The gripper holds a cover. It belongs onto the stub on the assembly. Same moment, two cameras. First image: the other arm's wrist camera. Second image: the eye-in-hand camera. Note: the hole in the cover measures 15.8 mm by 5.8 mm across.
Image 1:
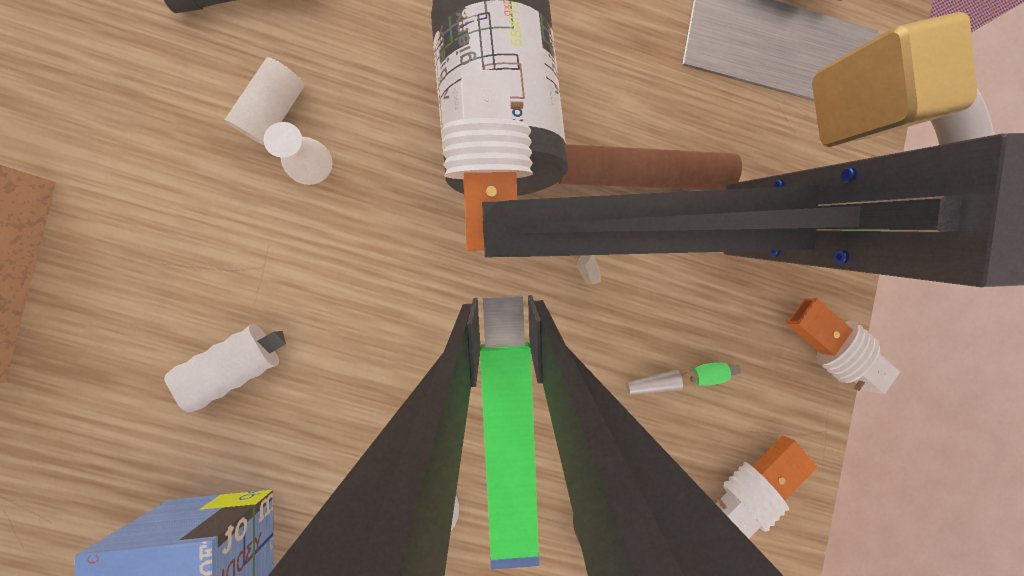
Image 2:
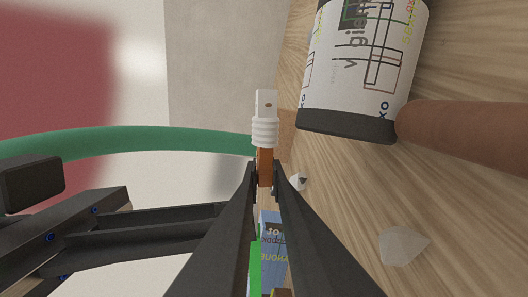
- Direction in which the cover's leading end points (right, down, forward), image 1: [0.05, 1.00, 0.07]
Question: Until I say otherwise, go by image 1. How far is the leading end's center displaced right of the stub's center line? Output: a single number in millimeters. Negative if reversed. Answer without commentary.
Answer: -2.9
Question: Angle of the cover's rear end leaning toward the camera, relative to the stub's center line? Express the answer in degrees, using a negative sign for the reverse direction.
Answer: -2
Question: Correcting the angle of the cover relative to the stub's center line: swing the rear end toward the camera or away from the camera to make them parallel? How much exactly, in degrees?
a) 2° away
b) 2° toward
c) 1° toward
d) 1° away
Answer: b
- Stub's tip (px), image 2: [254, 206]
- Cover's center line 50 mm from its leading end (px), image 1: [486, 115]
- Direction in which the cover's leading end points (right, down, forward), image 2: [-0.03, 0.98, 0.18]
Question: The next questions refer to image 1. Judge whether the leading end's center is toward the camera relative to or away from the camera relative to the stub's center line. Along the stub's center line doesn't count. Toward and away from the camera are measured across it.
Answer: Away
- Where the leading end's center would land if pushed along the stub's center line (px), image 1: [495, 294]
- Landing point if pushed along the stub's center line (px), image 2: [263, 204]
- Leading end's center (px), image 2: [263, 182]
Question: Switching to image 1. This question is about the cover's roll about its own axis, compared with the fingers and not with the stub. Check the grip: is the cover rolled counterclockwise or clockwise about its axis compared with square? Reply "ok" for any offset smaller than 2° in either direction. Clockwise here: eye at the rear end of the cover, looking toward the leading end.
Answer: Counterclockwise
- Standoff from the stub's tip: 17.1 mm
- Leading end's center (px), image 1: [492, 249]
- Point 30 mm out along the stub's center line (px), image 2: [253, 166]
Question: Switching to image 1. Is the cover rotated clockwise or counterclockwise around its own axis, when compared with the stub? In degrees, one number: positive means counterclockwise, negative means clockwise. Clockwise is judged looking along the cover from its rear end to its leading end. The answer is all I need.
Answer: 7
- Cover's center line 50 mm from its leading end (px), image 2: [265, 111]
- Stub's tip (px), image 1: [502, 296]
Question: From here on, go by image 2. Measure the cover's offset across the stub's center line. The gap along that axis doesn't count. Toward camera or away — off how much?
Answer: 2.8 mm away from the camera.
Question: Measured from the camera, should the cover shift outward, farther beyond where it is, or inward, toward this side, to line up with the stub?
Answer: Inward
